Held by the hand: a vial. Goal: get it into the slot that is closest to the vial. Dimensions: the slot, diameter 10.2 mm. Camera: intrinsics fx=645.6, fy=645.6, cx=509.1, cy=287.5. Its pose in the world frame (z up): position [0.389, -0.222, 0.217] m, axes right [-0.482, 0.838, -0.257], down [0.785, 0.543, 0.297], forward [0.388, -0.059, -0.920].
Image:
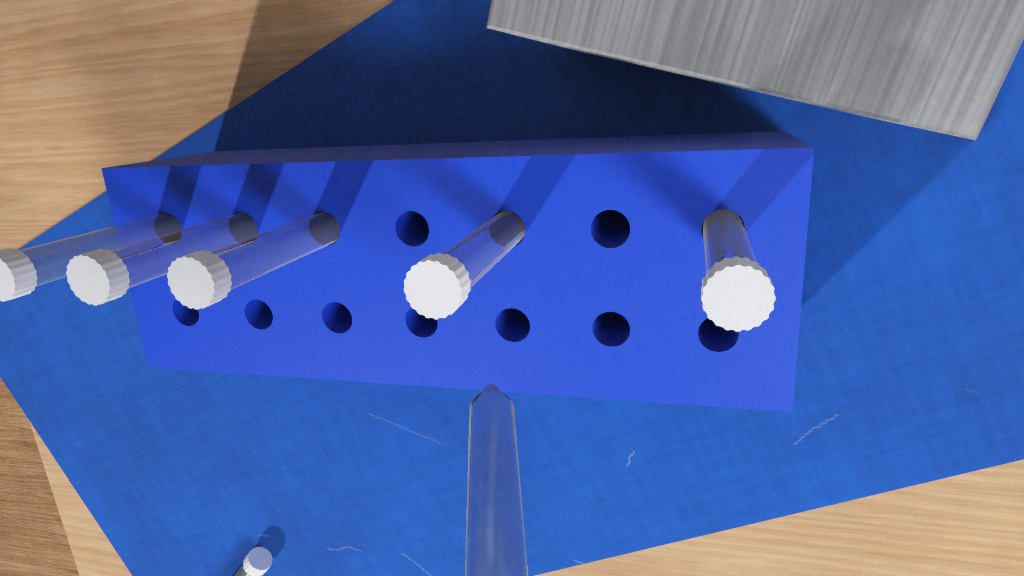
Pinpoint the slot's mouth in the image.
[512, 325]
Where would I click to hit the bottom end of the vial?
[491, 388]
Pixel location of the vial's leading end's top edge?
[491, 384]
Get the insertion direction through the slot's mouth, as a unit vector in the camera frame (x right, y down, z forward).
[0.26, -0.30, 0.92]
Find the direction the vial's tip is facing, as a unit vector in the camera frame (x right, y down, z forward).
[-0.04, -0.39, 0.92]
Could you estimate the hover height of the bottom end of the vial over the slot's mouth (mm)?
39 mm
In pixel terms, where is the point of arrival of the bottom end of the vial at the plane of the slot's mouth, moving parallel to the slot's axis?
[530, 327]
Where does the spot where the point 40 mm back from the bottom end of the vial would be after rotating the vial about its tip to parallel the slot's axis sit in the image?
[423, 493]
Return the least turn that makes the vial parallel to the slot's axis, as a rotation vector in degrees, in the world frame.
[17, 4, 0]
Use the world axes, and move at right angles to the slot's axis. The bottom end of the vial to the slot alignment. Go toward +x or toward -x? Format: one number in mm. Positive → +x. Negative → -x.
+2
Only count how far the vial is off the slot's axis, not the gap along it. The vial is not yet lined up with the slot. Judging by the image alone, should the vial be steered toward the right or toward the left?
Toward the left
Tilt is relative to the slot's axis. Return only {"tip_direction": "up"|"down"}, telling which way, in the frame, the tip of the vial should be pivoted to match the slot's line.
{"tip_direction": "down"}
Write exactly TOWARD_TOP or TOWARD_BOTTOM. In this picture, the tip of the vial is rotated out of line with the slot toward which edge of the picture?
TOWARD_TOP
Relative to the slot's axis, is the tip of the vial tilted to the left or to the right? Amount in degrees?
Left, 17°
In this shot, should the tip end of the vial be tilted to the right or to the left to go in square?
It should be tilted to the right.
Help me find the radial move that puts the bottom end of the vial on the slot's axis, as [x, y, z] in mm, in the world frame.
[2.3, -4.6, 0.0]
